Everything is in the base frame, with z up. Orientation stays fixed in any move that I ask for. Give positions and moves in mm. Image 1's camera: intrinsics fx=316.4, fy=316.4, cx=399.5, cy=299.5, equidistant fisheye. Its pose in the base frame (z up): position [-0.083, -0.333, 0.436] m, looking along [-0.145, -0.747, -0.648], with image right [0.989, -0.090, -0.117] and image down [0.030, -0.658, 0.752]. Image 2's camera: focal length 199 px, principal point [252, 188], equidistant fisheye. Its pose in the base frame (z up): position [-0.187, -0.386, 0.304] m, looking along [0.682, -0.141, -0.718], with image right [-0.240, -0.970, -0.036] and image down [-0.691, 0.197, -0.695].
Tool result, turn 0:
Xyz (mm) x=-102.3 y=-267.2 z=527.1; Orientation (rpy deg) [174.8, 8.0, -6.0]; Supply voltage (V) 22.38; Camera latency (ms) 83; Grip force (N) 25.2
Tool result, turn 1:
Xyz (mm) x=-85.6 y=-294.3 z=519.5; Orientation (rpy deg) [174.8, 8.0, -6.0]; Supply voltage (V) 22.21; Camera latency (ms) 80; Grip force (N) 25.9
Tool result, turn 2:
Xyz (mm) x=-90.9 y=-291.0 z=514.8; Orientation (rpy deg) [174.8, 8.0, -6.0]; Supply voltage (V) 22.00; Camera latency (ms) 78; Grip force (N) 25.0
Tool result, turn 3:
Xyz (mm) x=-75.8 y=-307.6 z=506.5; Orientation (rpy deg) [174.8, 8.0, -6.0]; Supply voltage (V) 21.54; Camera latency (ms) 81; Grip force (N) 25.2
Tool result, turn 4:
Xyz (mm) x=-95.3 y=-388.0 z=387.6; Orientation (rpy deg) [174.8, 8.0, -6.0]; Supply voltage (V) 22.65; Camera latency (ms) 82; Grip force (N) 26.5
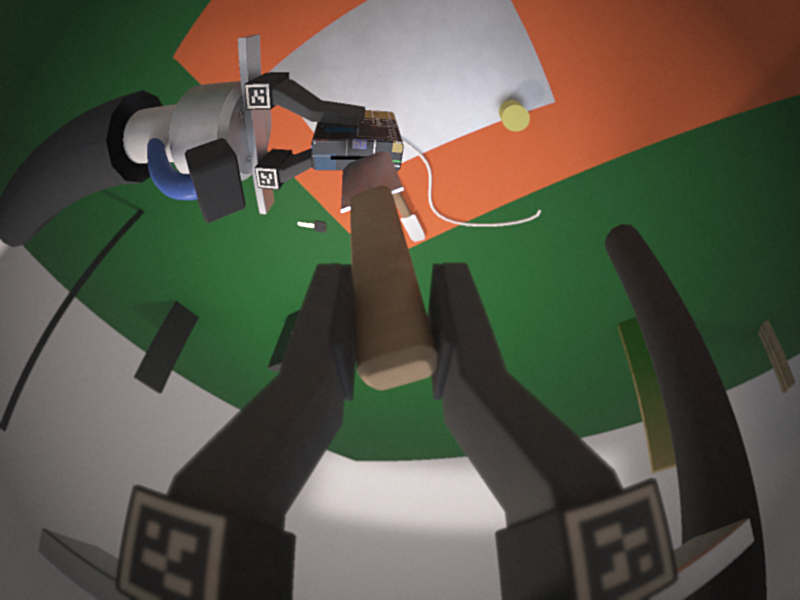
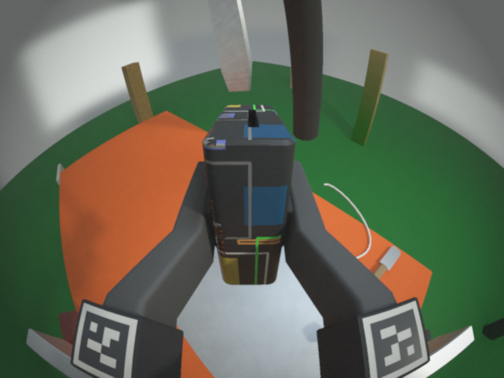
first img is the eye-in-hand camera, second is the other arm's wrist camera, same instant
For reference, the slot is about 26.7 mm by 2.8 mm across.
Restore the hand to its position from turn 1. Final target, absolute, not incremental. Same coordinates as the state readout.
x=-85.6 y=-294.3 z=519.5

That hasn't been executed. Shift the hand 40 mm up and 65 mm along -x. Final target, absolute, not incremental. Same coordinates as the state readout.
x=-160.3 y=-388.0 z=427.6
